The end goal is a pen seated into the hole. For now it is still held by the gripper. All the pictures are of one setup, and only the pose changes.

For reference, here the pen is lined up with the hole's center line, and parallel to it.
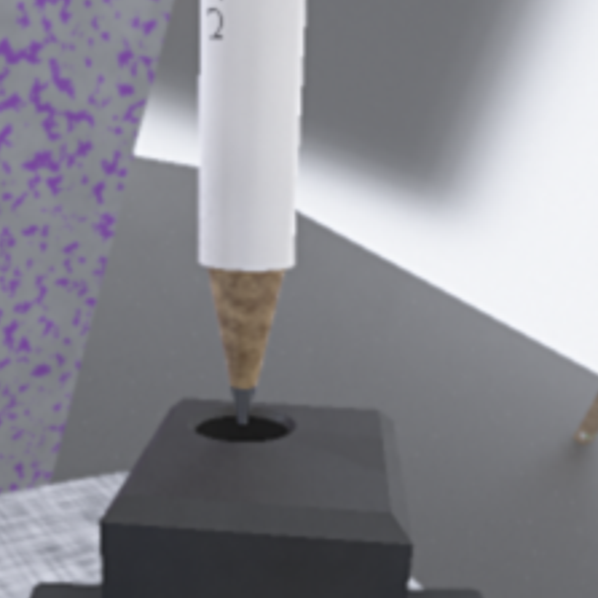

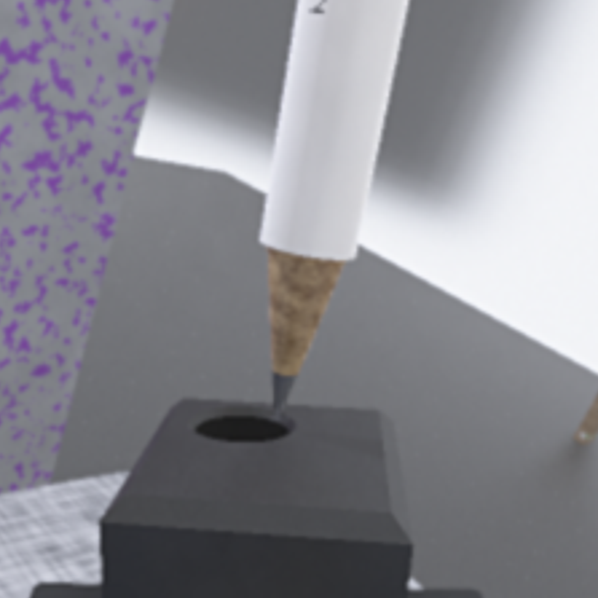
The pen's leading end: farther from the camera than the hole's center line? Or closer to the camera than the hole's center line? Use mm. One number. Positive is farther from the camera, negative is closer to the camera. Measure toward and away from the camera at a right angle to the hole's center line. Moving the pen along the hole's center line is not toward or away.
-1.3
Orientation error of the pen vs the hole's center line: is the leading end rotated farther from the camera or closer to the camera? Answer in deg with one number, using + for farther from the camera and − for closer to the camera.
+2
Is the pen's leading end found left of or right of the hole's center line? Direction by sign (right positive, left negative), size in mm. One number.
+3.9
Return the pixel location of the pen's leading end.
(278, 408)
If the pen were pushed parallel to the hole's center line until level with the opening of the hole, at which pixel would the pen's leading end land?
(277, 428)

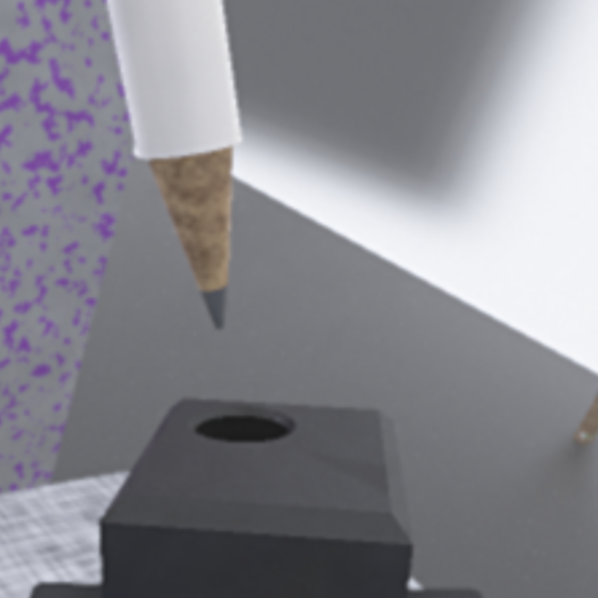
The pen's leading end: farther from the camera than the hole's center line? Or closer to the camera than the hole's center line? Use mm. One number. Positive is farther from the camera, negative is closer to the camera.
-3.6
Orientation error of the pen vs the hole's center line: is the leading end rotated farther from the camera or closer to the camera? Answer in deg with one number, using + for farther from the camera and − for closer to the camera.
+5
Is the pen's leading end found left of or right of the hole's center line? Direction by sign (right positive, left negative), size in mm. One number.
-2.6
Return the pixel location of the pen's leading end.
(220, 327)
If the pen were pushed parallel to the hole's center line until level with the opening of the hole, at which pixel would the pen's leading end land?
(218, 434)

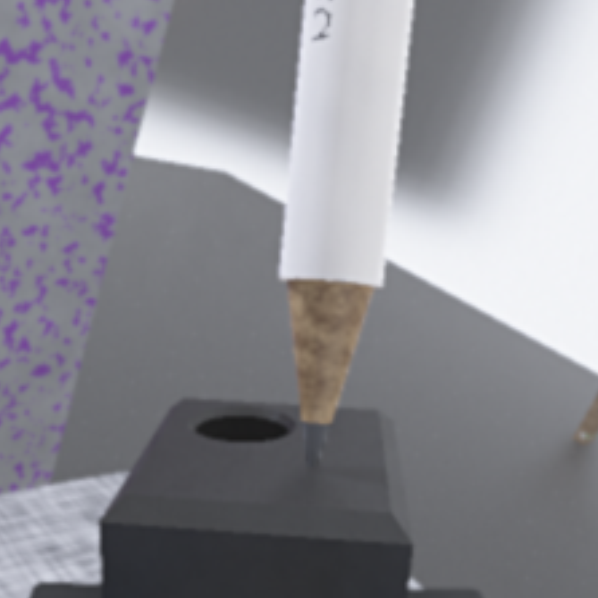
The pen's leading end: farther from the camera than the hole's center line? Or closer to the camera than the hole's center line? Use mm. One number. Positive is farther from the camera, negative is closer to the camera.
-12.4
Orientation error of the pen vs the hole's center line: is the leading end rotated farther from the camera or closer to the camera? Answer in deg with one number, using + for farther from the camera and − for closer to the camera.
-14
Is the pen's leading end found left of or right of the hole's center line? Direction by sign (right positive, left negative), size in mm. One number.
+7.5
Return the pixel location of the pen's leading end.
(311, 466)
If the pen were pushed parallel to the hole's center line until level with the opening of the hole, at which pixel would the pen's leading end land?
(311, 468)

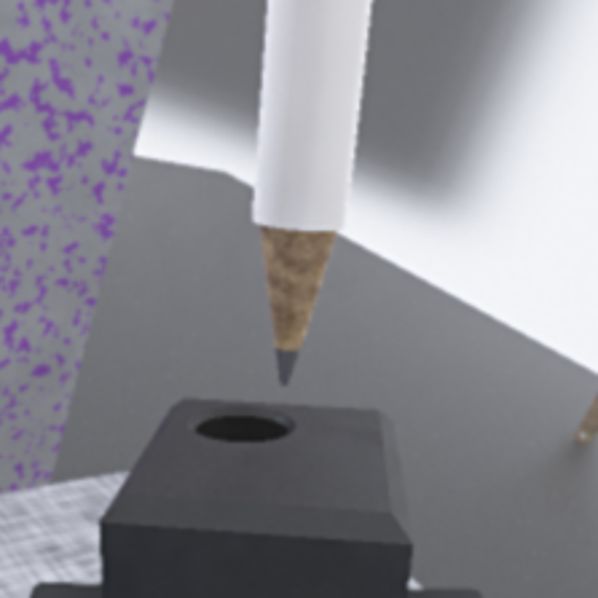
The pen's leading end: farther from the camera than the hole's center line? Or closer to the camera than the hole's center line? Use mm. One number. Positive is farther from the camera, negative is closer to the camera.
+2.1
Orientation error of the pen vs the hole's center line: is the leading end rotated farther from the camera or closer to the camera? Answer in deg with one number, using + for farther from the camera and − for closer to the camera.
+1
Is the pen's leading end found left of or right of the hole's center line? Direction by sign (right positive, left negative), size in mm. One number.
+4.6
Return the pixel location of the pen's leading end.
(284, 384)
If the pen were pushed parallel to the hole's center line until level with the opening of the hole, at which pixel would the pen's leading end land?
(282, 418)

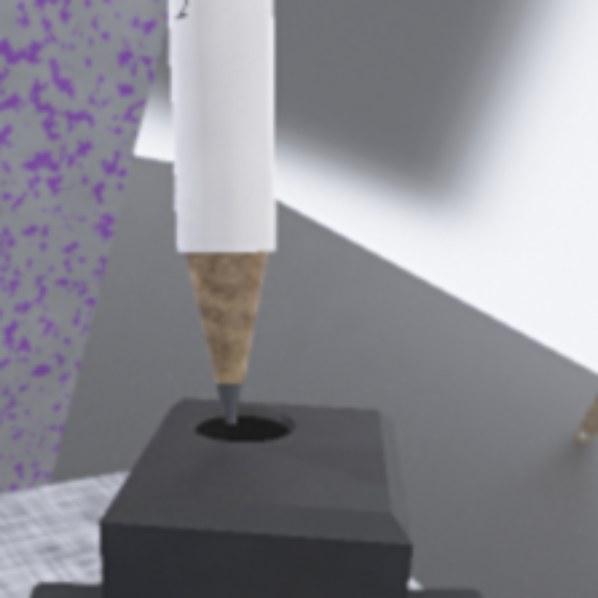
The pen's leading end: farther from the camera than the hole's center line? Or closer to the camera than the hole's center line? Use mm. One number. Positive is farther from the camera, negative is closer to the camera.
-5.0
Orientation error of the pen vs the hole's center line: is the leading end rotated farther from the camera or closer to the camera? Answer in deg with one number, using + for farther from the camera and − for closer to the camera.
-7
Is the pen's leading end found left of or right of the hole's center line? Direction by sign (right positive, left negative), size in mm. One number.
-1.3
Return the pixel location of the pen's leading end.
(230, 423)
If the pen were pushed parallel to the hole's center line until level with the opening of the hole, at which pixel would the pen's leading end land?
(230, 439)
